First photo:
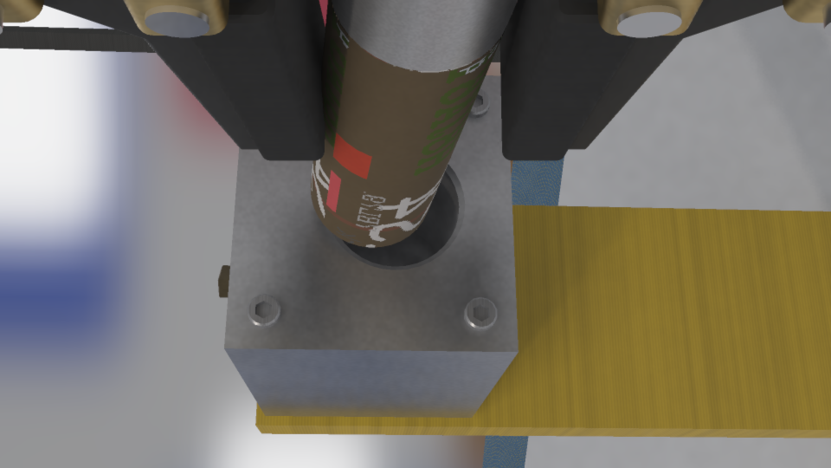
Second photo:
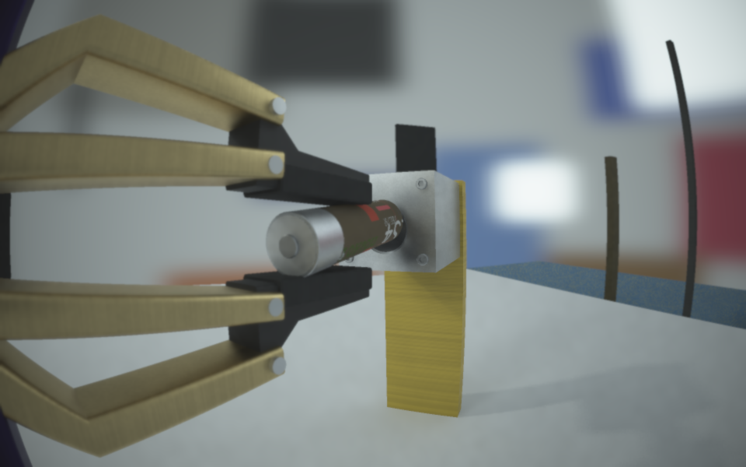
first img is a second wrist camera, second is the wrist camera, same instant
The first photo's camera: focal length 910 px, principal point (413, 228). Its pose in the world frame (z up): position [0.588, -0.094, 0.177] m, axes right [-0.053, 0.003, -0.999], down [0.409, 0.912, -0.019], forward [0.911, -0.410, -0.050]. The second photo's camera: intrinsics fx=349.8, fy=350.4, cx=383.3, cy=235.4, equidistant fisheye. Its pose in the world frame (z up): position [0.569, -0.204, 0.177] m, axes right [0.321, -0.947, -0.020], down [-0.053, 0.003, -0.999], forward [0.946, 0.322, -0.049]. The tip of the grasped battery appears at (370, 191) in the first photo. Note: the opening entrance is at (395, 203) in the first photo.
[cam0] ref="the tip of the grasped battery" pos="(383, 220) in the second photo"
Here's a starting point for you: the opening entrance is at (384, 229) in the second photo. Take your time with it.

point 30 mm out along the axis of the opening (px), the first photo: (403, 111)
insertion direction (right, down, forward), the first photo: [-0.05, 0.35, 0.93]
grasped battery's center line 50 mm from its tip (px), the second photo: (320, 237)
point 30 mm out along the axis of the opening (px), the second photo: (352, 232)
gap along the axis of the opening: 2.9 mm
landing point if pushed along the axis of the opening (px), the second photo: (385, 220)
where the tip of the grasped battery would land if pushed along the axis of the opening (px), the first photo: (370, 198)
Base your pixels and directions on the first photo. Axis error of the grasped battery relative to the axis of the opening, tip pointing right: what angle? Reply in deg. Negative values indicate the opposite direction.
-5
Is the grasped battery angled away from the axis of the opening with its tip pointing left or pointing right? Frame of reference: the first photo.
left
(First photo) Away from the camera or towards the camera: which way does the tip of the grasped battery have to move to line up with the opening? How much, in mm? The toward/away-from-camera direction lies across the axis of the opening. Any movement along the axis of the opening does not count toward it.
towards, 0.5 mm
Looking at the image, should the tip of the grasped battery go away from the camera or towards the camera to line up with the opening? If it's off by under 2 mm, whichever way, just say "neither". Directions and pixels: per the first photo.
neither
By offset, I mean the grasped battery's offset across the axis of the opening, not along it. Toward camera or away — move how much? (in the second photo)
0.9 mm away from the camera.
